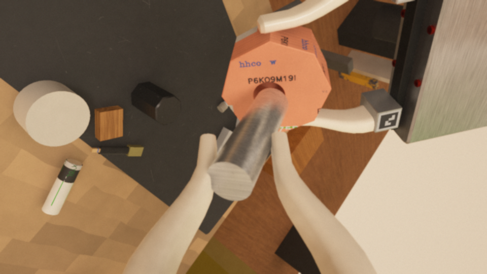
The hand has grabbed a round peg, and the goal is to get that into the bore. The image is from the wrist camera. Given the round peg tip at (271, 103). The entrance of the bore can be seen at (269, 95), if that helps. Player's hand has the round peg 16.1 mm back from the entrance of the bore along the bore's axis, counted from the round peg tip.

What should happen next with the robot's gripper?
Tilt the round peg's back end 12° right and 9° away from the camera, pivoting on its tip. Shift the round peg 2 mm left and 6 mm away from the camera. Then push it straight in.

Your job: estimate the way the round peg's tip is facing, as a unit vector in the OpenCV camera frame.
[0.31, -0.52, 0.80]

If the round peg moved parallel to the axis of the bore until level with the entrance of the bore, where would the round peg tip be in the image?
(272, 86)
